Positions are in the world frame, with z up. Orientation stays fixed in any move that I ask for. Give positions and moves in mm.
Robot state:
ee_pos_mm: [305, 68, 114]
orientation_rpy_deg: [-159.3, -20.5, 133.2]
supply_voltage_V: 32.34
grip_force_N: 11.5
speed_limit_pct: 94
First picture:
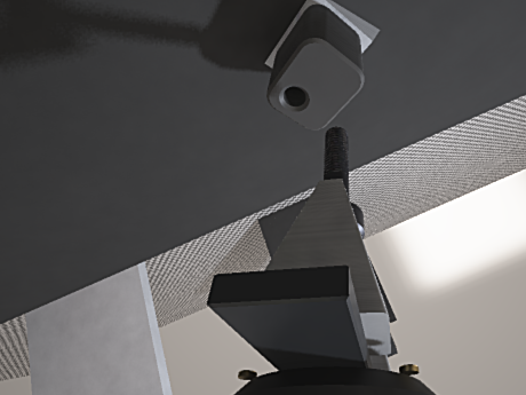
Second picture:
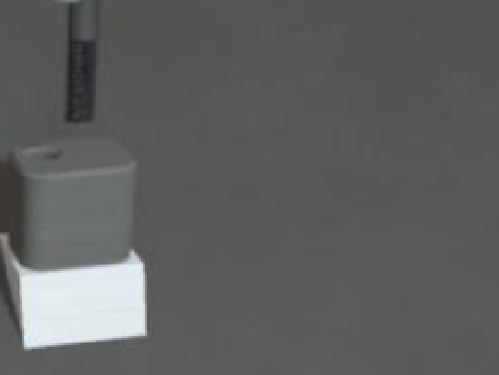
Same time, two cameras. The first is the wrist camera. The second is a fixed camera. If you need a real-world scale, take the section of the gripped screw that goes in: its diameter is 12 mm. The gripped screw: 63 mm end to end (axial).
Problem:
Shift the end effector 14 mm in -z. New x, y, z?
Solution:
[305, 68, 100]
